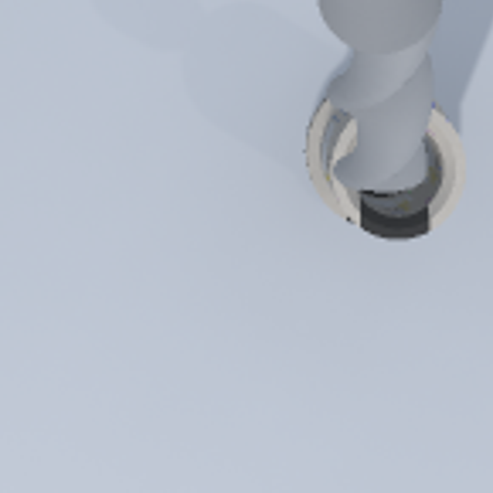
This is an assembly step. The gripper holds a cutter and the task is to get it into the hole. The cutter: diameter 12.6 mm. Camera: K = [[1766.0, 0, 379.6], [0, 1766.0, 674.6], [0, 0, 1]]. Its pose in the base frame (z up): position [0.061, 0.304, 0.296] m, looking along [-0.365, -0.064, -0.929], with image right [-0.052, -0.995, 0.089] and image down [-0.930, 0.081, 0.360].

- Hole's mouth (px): (399, 170)
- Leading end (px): (380, 170)
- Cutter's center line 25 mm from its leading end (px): (380, 111)
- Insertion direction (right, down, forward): [-0.09, -0.36, 0.93]
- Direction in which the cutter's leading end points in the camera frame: [0.00, 0.00, 1.00]

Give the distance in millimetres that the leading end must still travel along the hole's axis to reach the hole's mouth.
Unclear from nearly end-on: roughly 0 to 18 mm. A side view would settle it.
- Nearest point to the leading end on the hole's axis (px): (406, 178)
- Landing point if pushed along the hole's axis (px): (373, 163)

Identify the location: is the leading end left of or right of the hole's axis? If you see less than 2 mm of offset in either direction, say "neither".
Left

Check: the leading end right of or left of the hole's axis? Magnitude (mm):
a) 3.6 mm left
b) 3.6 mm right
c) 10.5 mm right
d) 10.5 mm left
a

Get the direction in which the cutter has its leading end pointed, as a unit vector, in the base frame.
[-0.36, -0.06, -0.93]

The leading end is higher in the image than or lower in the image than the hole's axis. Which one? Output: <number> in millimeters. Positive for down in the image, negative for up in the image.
-1.0

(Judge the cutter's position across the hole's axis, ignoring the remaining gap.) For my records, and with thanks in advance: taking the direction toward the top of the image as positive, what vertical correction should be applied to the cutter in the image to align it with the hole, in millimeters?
-1.0 mm

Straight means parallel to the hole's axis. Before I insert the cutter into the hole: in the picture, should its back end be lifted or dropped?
Dropped

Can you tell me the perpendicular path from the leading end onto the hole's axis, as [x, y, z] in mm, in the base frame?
[-1.1, -3.6, 0.0]

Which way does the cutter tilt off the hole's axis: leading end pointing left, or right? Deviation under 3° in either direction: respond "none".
Right

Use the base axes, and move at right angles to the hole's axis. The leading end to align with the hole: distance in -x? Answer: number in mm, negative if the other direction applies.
1.1
